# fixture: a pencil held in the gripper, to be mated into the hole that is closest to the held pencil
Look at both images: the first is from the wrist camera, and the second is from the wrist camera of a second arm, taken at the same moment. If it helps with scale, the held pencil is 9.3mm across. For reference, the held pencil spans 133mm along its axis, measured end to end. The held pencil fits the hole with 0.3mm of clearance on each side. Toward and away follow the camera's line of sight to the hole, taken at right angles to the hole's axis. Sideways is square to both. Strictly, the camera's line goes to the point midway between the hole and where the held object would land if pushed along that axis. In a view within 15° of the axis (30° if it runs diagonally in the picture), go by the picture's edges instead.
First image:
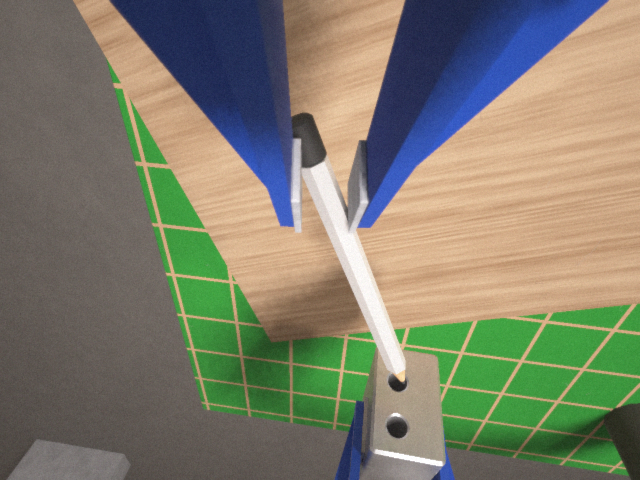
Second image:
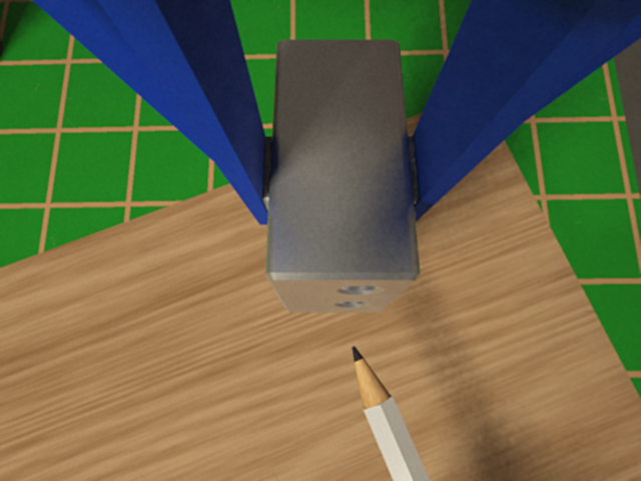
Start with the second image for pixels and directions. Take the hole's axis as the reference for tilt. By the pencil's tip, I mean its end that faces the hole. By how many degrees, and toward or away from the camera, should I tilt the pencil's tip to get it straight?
6 degrees, away from the camera.
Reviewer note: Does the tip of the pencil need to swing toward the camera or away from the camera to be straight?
The tip needs to swing 6° away from the camera.
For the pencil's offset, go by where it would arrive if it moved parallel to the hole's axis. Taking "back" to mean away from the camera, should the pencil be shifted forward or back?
back
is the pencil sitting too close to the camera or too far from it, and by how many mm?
too close to the camera, 6.8 mm
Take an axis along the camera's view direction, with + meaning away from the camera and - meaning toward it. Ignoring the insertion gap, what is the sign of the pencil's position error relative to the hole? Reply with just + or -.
-
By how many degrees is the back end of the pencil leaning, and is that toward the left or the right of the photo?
23°, toward the right.
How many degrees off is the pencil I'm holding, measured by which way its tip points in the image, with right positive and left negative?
-23°
